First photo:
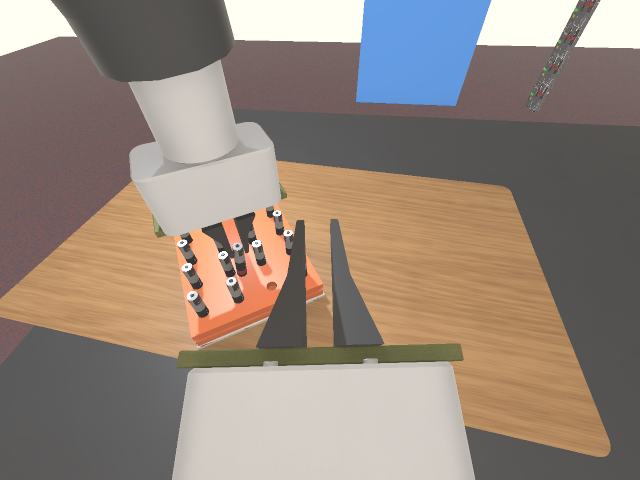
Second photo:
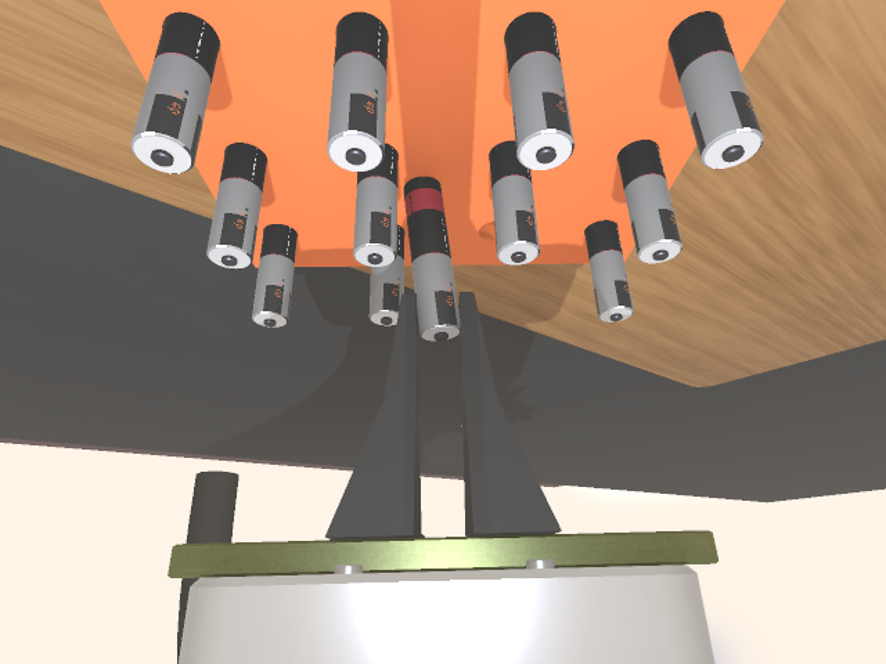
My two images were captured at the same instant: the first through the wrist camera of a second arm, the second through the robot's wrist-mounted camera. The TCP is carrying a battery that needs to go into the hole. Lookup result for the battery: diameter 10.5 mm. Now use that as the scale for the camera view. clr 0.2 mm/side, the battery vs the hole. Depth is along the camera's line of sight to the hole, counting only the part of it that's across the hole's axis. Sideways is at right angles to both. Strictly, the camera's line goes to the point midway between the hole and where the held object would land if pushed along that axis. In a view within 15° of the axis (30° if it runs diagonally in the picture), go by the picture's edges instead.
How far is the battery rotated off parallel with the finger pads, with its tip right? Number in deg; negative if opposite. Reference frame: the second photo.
-5.5

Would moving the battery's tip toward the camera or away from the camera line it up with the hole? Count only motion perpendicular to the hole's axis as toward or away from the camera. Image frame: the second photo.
away

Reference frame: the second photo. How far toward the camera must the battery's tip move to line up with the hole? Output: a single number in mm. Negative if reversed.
-28.6

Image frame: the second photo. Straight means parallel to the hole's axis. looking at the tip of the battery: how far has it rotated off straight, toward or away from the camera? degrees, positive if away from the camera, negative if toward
-3.7°

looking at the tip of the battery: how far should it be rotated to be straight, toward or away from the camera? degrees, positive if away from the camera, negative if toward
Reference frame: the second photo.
+3.7°

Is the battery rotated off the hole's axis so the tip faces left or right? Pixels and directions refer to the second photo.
left
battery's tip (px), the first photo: (242, 272)
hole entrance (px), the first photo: (271, 286)
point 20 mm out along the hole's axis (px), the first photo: (268, 274)
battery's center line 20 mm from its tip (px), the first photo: (240, 261)
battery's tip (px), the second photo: (422, 187)
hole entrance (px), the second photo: (495, 231)
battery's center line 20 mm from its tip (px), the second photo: (430, 249)
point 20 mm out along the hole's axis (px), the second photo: (499, 284)
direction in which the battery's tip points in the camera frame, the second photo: [-0.12, -0.93, 0.35]
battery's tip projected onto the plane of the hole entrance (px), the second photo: (421, 176)
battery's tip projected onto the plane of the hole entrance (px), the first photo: (242, 274)

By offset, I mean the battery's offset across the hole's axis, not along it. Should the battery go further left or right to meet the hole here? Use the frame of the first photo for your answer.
right
